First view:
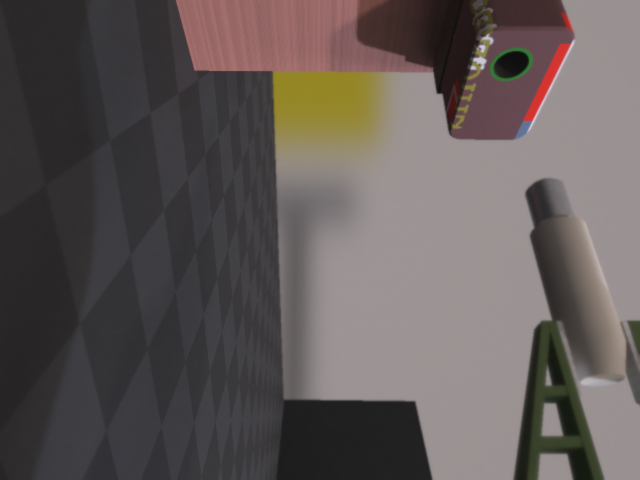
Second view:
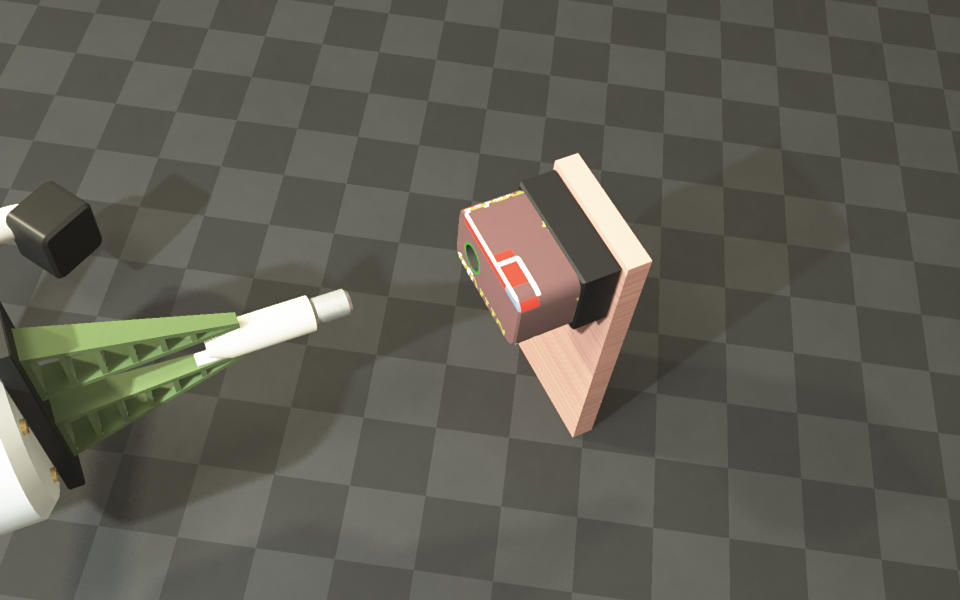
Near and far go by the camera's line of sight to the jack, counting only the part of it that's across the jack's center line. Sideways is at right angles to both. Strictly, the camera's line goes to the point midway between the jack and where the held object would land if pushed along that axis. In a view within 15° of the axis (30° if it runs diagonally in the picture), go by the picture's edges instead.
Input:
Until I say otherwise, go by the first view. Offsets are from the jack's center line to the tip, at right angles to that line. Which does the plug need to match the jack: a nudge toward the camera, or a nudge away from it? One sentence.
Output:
It needs a nudge away from the camera.
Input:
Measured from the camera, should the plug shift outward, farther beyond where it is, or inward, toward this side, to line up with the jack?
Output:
Outward
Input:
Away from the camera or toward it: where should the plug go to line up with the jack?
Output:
Away from it
